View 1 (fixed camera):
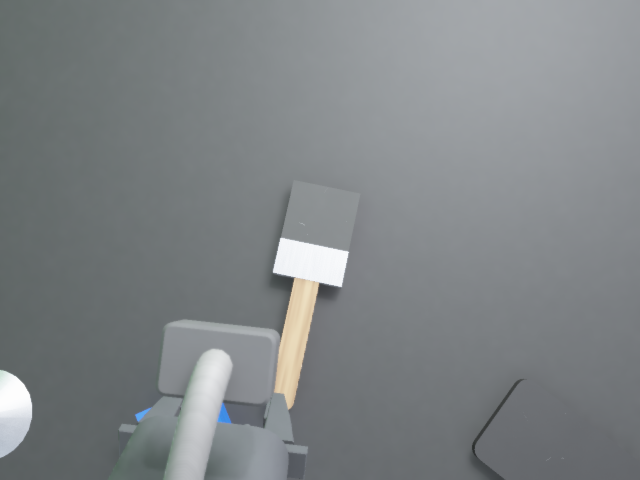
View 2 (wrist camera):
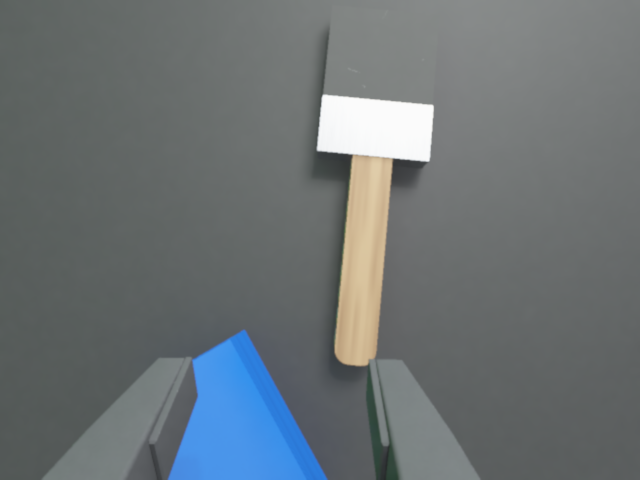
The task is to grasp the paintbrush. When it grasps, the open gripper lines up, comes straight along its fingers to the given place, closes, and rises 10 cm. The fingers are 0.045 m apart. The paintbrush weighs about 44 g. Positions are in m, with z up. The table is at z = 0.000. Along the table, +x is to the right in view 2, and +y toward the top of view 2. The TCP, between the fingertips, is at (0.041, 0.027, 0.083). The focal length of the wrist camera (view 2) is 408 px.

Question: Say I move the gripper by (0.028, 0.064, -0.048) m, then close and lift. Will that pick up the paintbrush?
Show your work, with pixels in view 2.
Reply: Open fingertips: (309, 180) and (423, 181)
Their height above the table: 0.035 m
Way in: clear.
Between the pads: nothing. They close 0.023 m short of it.
Answer: No

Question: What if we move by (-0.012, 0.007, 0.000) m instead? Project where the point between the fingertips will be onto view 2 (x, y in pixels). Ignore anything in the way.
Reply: (235, 350)

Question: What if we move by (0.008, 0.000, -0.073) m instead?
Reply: (315, 337)
